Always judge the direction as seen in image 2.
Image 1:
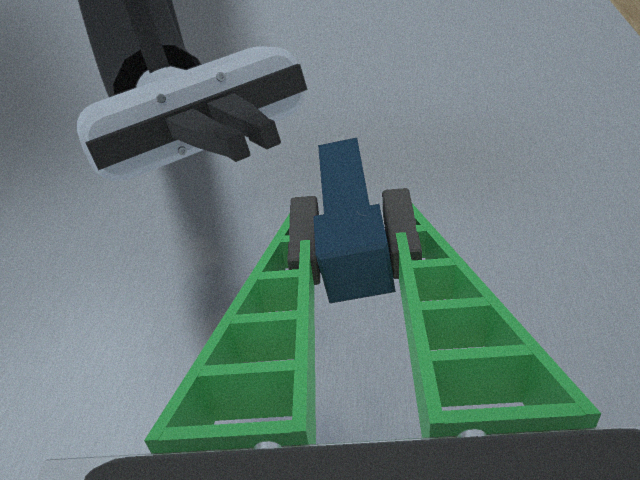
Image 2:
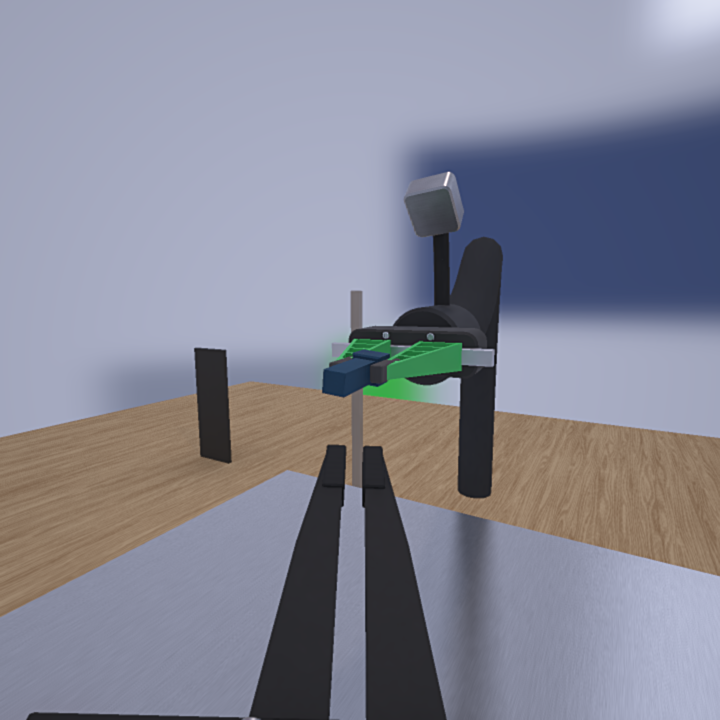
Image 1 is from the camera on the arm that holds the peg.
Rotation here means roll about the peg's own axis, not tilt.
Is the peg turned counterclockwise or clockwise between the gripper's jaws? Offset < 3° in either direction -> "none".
clockwise
